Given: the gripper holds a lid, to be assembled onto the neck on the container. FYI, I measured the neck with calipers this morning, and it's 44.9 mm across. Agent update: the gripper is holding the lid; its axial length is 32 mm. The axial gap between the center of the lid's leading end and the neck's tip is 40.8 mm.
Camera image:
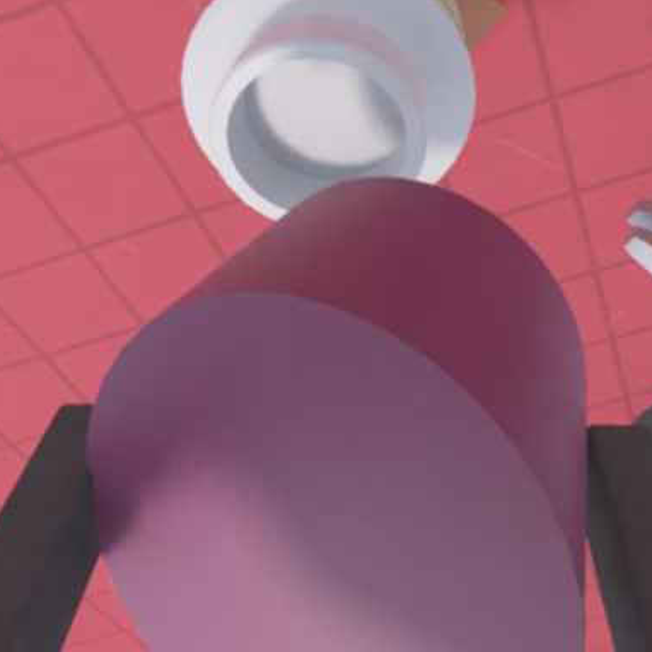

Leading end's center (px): (401, 346)
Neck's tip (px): (316, 142)
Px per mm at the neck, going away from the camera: 4.3
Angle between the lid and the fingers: 22.7°
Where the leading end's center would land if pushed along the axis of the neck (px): (402, 179)
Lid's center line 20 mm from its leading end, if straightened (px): (401, 498)
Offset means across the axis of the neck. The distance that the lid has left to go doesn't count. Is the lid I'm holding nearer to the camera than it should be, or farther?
It's farther than it should be.
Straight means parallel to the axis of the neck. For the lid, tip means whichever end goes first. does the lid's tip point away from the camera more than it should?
yes
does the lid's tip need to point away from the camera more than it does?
no
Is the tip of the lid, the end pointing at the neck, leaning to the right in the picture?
Yes
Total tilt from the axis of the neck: 22.6°
